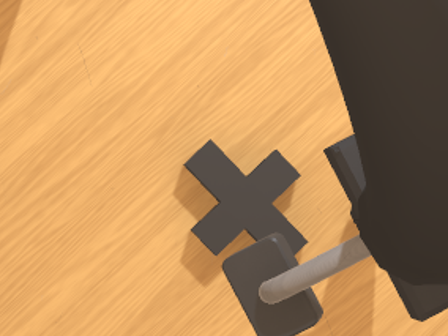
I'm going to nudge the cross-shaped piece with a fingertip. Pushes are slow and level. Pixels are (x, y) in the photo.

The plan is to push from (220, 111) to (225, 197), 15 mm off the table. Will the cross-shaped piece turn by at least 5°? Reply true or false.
true
